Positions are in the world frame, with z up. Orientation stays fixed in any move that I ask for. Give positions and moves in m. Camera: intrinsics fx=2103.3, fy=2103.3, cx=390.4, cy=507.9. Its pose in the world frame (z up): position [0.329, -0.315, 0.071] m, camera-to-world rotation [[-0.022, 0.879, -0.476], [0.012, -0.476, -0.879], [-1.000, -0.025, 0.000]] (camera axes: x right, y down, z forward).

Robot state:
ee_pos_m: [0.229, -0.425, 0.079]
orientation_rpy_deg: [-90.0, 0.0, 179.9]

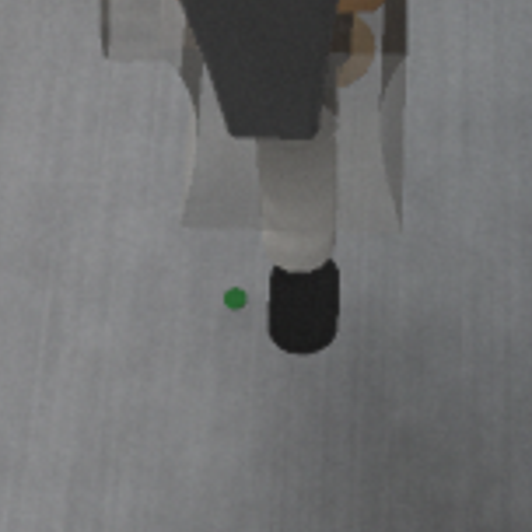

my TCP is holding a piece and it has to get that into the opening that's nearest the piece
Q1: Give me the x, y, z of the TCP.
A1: [0.229, -0.425, 0.079]

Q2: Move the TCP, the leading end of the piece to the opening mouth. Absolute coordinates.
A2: [0.229, -0.437, 0.079]
